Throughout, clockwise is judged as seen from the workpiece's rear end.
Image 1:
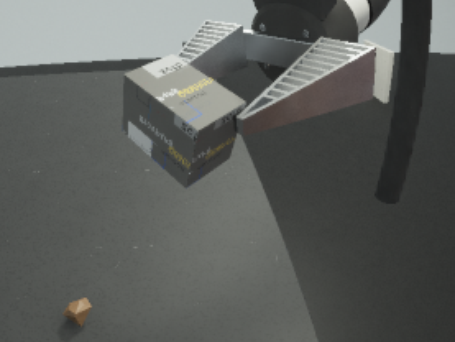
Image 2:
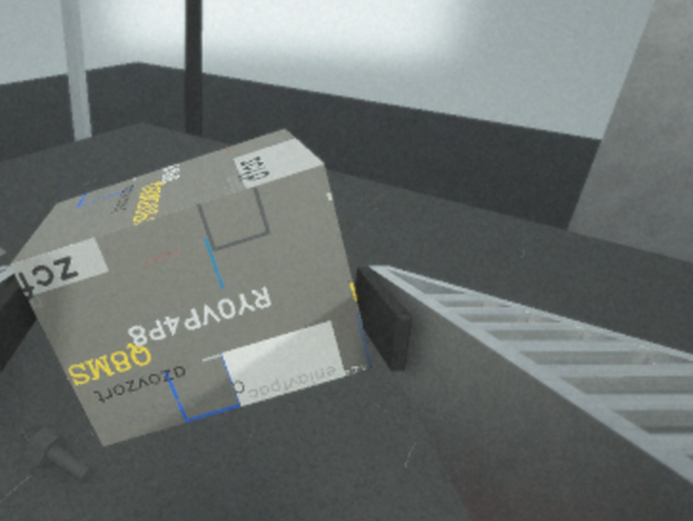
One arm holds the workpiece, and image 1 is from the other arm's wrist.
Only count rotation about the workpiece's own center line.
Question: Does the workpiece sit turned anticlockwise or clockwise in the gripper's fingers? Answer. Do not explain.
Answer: Anticlockwise
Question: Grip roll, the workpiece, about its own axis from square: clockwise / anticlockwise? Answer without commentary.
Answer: Anticlockwise
